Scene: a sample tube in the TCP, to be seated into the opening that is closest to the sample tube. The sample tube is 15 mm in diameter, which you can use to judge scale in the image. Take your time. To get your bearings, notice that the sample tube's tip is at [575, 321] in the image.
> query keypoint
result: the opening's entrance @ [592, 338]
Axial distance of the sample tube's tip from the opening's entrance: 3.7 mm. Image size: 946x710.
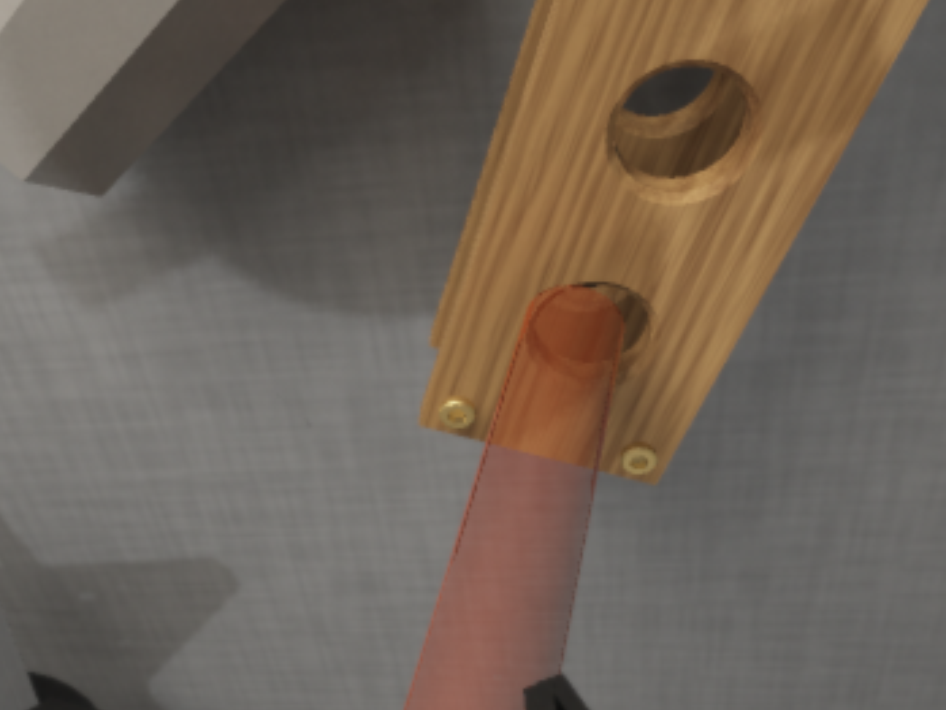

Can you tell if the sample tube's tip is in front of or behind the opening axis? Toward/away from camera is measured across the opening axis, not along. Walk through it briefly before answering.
Tip at [575, 321], opening at [592, 338]
Gap along the axis ≈ 3.7 mm
Pushed straight in, it lands at [574, 307]
Its miss has a component of 32.2 px toward the viewer
Scale that way ≈ 5.33 px/mm
Offset = 32.2 / 5.33 = 6.0 mm
=> in front

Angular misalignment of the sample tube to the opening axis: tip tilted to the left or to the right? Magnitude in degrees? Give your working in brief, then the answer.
Tip at [575, 321]
50 mm back along its center line: [508, 591]
If it were straight, that would be at [594, 573]
The difference has a component of 89.5 px to the left
At about 8.98 px/mm, that's 89.5 / 8.98 = 10.0 mm
Its rear end leans asin(10.0 / 50) = 12° that way, so its tip points to the right
=> 12° right

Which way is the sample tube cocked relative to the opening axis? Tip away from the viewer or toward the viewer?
toward

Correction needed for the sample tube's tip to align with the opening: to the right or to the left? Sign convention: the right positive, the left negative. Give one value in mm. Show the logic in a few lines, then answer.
Tip at [575, 321], opening at [592, 338]
Gap along the axis ≈ 3.7 mm
Pushed straight in, it lands at [574, 307]
Its miss has a component of 15.9 px to the left
Scale that way ≈ 6.53 px/mm
Offset = 15.9 / 6.53 = 2.4 mm
=> 2.4

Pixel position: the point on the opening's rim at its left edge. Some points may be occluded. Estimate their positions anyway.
[534, 343]

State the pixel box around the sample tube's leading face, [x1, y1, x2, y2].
[531, 285, 620, 354]

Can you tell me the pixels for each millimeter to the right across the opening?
6.5

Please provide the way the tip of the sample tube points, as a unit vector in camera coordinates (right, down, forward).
[0.28, -0.65, 0.70]

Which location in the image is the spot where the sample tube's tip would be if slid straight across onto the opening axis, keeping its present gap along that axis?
[594, 351]
